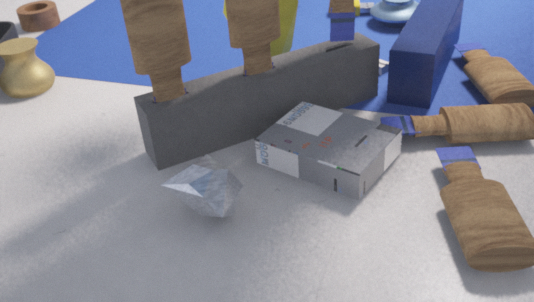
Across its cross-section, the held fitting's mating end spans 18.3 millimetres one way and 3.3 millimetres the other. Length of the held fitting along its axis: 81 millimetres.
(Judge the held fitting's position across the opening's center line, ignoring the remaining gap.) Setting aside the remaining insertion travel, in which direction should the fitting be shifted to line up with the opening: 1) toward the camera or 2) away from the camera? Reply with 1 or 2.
2
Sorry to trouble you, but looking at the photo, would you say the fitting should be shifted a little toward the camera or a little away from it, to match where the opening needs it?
away
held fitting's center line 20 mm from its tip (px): (341, 6)
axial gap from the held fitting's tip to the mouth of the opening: 5.5 mm
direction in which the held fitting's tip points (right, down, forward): [0.00, 0.96, 0.28]
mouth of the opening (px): (337, 46)
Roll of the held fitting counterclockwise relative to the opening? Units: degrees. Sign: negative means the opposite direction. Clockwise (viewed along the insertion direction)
4
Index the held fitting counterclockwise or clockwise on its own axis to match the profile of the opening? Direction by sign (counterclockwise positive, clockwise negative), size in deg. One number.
-4
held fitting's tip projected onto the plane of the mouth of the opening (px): (340, 49)
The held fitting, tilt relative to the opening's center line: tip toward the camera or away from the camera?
toward
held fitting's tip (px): (340, 40)
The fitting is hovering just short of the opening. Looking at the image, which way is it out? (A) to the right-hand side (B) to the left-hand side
A
